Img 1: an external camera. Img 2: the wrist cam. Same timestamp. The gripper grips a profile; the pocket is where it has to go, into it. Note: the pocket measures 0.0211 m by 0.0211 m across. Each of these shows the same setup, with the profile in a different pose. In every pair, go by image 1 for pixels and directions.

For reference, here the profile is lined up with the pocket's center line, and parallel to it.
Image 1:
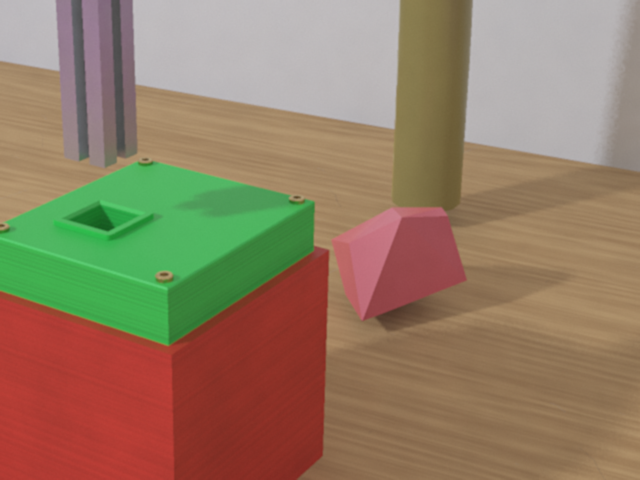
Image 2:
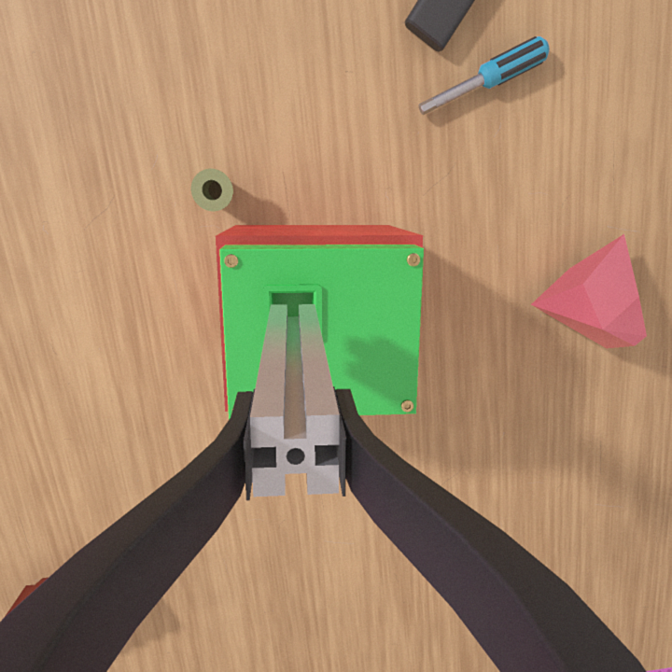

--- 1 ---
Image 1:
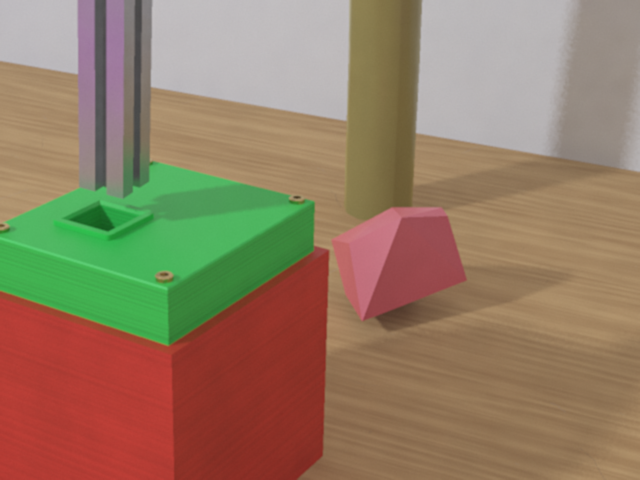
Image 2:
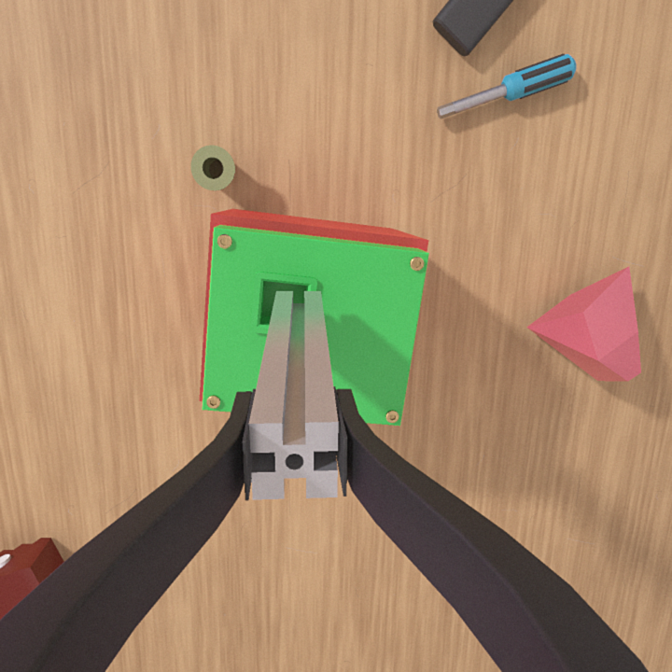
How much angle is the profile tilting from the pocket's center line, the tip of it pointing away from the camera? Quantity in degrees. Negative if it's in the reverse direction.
3
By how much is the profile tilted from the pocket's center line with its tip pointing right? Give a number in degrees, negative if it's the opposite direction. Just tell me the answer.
-2
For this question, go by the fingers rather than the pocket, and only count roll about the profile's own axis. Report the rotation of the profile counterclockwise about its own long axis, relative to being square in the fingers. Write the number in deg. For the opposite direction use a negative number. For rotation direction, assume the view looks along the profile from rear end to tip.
0
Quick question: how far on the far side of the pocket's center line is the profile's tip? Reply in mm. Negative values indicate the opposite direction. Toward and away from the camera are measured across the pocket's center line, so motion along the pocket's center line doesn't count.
5.3
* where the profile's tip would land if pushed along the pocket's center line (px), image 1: (115, 209)

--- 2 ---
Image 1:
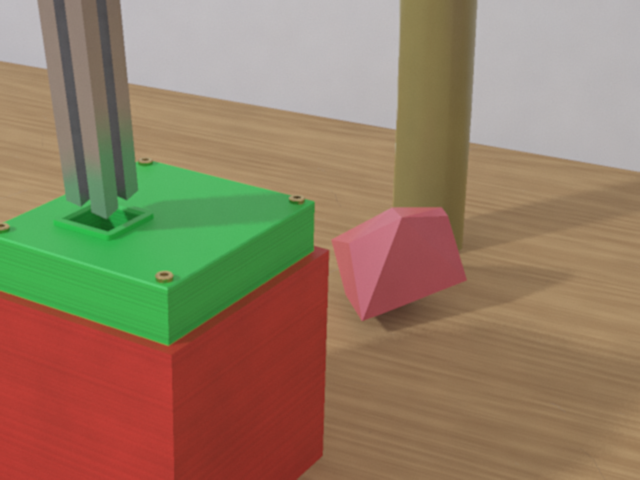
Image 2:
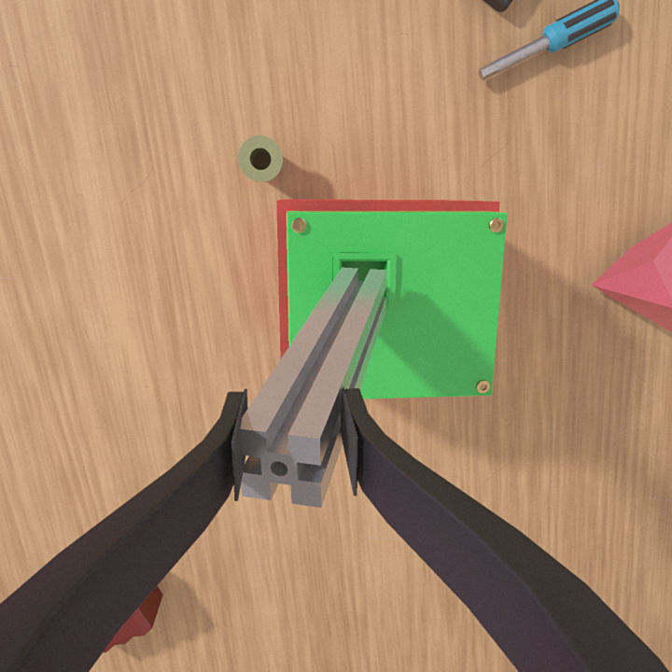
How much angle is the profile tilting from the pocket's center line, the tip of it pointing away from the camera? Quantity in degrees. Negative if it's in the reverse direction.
19
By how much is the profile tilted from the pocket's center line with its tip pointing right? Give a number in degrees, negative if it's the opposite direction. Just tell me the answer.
3
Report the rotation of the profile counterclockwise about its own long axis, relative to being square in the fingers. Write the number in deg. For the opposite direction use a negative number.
1
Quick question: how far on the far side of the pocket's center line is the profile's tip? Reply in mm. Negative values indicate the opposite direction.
-1.8
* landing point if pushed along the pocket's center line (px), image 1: (103, 217)

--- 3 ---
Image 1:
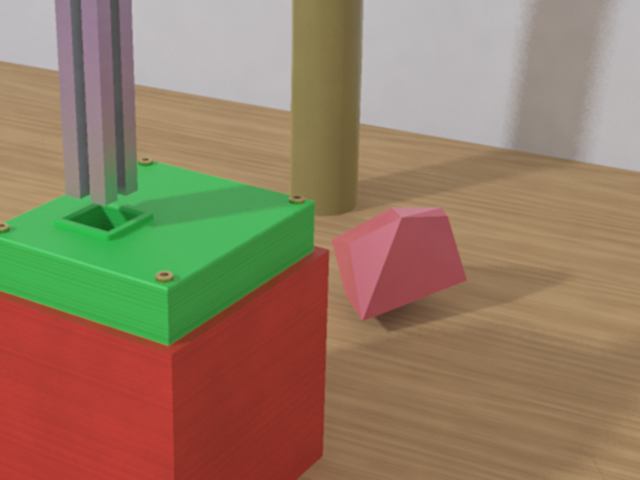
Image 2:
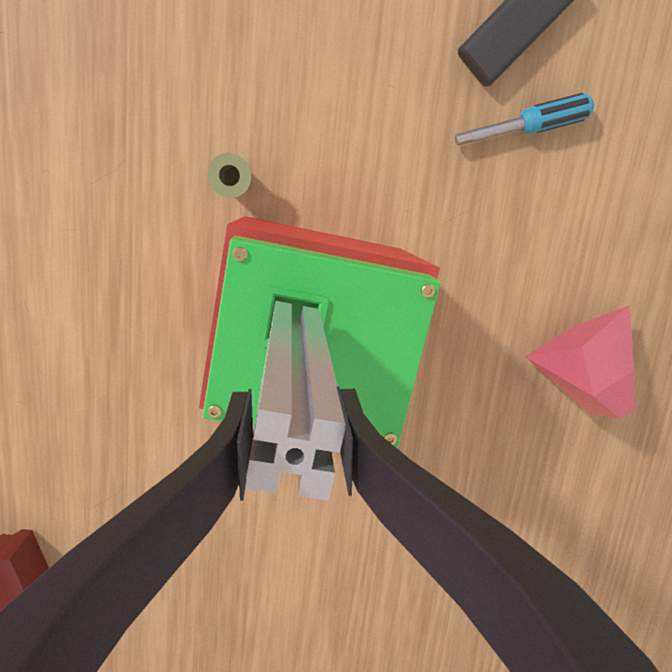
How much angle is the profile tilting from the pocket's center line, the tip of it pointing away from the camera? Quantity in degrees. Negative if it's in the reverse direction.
0
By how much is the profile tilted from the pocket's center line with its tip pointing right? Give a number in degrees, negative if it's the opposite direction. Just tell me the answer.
0
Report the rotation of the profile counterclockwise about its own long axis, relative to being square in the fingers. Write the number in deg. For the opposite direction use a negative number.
-12
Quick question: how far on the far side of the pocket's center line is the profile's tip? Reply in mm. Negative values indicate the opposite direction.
0.2
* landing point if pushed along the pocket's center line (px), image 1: (103, 215)

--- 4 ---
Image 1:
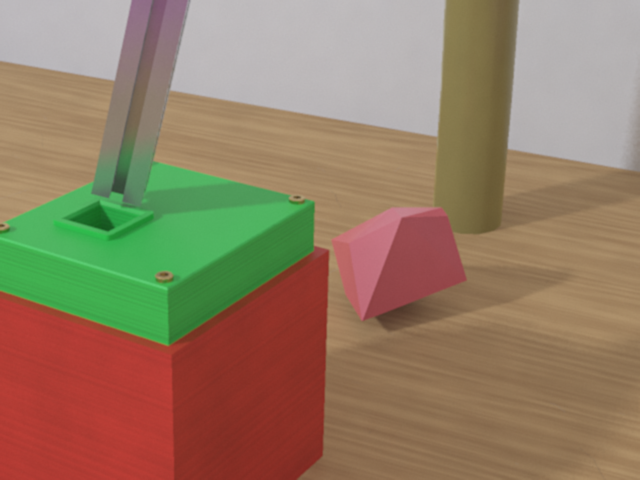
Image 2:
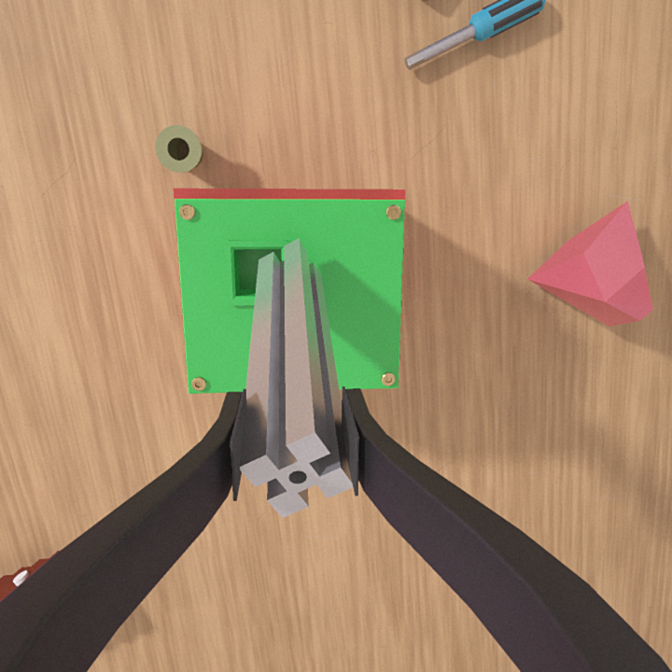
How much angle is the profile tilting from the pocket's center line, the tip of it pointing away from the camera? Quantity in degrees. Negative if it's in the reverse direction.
10
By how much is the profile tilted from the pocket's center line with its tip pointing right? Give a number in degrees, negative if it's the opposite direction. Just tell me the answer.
-12
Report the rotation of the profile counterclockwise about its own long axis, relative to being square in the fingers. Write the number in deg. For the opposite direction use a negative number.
29
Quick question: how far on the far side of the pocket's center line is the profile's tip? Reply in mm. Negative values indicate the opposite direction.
13.1
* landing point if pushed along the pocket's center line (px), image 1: (120, 202)
